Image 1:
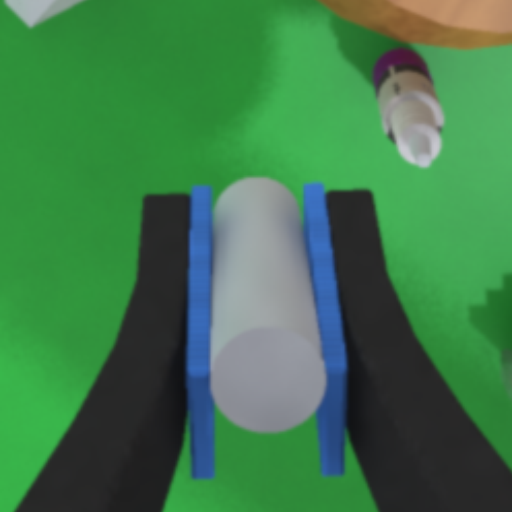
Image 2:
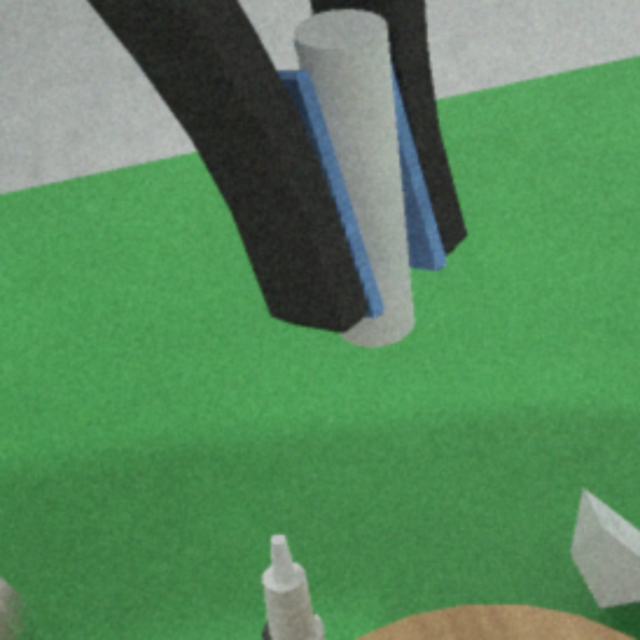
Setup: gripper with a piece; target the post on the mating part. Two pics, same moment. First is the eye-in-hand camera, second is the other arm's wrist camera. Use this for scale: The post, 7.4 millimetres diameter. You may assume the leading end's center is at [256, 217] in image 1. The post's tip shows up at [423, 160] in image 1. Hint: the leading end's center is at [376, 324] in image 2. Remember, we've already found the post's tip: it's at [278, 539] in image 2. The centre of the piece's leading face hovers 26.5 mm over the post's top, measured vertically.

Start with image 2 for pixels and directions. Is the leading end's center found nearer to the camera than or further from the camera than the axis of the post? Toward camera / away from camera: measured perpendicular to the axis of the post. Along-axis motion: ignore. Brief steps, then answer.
Image 2: leading end at [376, 324], post at [278, 539]
Image 1: leading end at [256, 217], post at [423, 160]
Let g be the gap along the axis, d the offset away from image 2's camera, and s the offset to the right in image 2
s ≈ 18.3 mm
In image 2 it looks 29.4 mm out along the axis: 0.74 g + 0.67 d - 0.04 s = 29.4
In image 1 it looks -23.1 mm across the axis (right is positive): -0.85 d - 0.52 s = -23.1
Solving: g = 26.2 mm, d = 16.0 mm
=> Further

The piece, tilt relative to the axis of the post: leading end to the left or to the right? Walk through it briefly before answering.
Leading end at [376, 324]
30 mm back along its center line: [353, 139]
If it were straight, that would be at [362, 134]
The difference has a component of 9.4 px to the left
At about 7.54 px/mm, that's 9.4 / 7.54 = 1.2 mm
Its rear end leans asin(1.2 / 30) = 2° that way, so its leading end points to the right
=> Right

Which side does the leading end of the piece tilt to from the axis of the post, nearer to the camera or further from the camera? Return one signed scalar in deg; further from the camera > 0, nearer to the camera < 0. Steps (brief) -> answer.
If it were straight, the piece would be seen about 57° from end-on
It's seen about 54° from end-on
Its rear end leans 57 - 54 = 3° nearer to the camera, so its leading end points further from the camera
=> 3
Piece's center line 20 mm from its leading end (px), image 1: [261, 279]
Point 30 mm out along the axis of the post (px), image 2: [252, 379]
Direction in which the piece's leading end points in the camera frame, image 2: [0.04, 0.71, 0.71]
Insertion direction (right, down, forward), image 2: [0.01, 0.74, 0.67]
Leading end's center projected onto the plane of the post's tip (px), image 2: [386, 461]
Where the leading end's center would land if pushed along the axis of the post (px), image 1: [262, 153]
